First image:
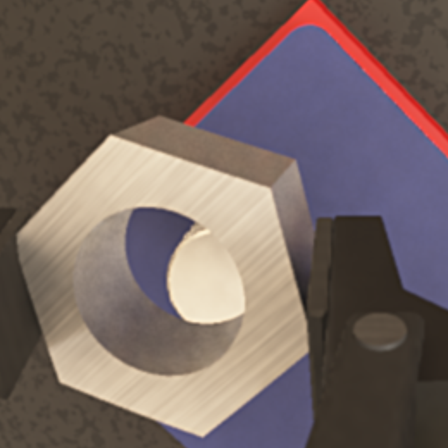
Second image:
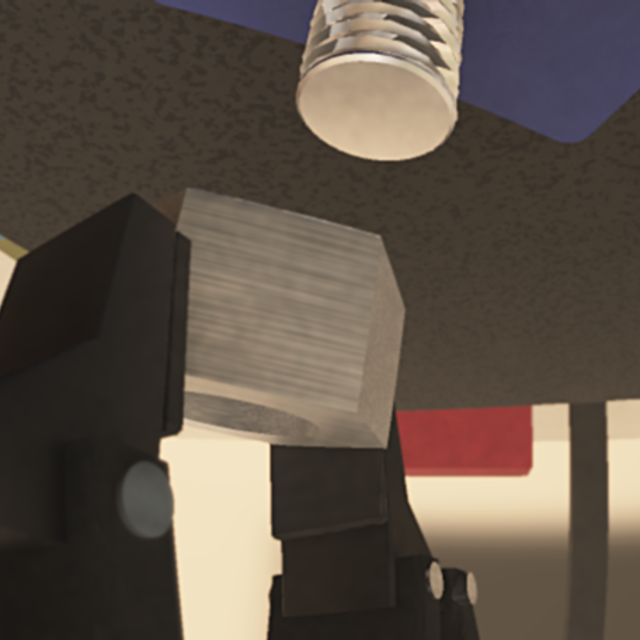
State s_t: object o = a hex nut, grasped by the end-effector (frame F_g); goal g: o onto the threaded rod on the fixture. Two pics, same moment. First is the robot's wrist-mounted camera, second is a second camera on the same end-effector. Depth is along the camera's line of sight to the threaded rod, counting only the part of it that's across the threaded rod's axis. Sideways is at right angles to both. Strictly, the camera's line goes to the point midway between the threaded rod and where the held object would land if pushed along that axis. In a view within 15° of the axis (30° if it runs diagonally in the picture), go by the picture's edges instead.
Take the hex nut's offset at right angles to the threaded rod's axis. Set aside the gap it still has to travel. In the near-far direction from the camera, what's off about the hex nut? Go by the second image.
It's too far from the camera.

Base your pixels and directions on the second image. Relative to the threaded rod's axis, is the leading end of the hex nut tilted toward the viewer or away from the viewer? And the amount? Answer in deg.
3° toward
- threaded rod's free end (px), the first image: [224, 286]
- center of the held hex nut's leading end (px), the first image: [197, 251]
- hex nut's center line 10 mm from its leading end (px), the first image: [174, 275]
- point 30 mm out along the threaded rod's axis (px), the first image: [183, 365]
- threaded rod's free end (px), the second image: [374, 114]
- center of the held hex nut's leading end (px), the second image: [254, 268]
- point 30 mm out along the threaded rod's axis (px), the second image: [332, 349]
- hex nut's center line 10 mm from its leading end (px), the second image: [238, 352]
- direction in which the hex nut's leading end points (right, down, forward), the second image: [0.19, -0.94, 0.27]
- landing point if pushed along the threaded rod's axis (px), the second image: [289, 131]
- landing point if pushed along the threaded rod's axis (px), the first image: [224, 213]
